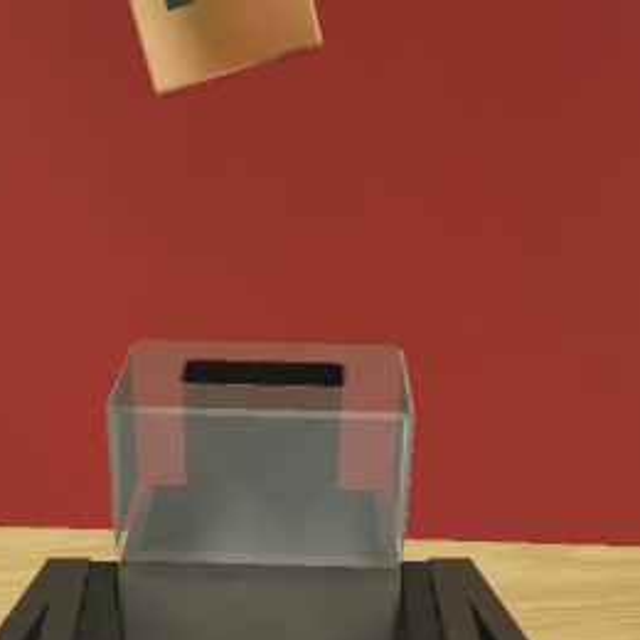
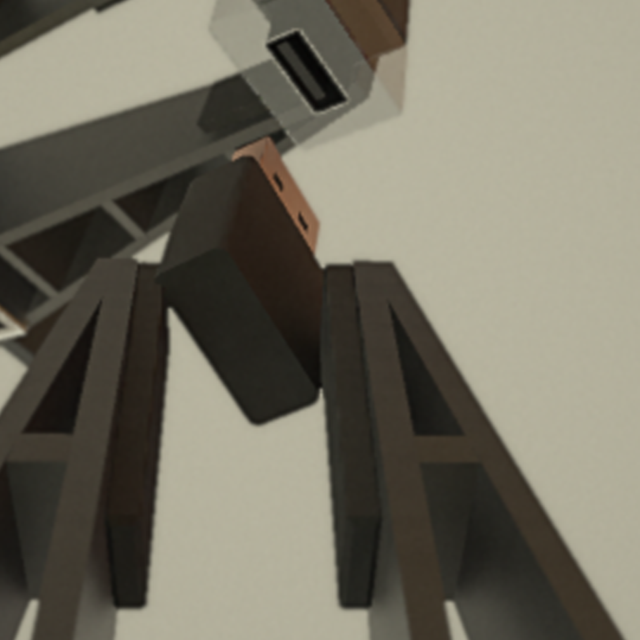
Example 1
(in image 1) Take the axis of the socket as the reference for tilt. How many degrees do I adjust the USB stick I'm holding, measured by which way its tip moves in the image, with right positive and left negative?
-15.8°
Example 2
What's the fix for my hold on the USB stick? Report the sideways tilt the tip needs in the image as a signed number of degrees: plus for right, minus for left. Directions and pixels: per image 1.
-15.8°
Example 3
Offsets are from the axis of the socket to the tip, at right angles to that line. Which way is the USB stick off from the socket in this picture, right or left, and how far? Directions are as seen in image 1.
Left, 2 mm
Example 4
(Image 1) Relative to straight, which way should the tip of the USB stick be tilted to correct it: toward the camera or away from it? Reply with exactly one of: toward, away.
away
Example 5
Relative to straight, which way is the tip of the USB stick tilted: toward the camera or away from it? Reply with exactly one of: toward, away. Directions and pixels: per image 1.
toward
